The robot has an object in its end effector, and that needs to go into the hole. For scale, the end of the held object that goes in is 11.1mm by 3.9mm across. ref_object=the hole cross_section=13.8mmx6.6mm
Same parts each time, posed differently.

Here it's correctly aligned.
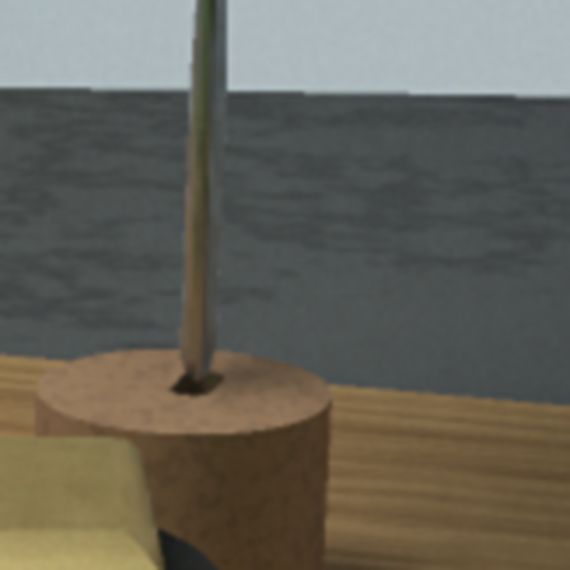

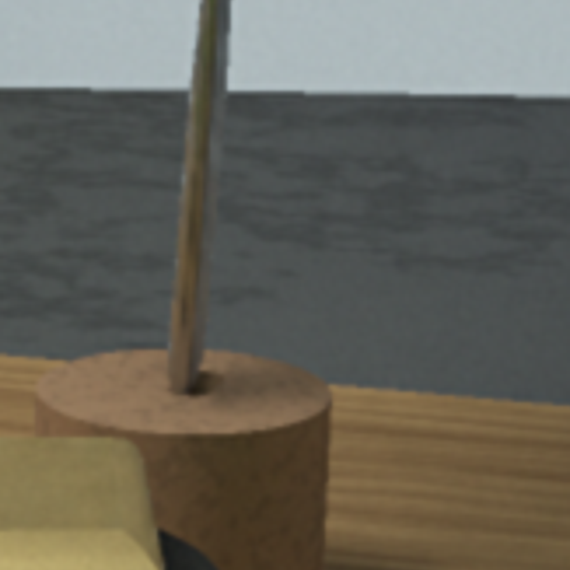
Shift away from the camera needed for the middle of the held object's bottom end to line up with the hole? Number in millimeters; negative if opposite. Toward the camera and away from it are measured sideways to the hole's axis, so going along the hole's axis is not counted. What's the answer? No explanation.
4.1
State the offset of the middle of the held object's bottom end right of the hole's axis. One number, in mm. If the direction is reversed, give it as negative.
-2.1
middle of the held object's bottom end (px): [183, 388]
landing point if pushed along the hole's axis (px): [183, 390]
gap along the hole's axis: 0.4 mm

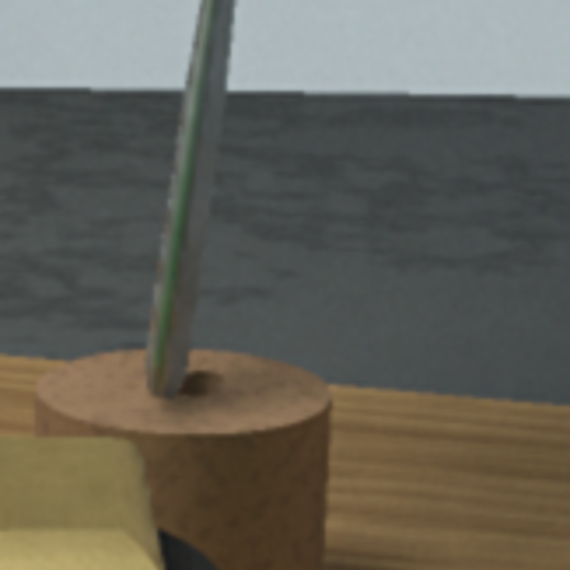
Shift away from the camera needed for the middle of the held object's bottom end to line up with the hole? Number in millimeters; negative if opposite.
14.7
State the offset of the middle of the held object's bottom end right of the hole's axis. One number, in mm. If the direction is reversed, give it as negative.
-5.2
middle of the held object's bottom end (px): [161, 398]
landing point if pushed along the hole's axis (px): [161, 410]
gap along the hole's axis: 2.0 mm
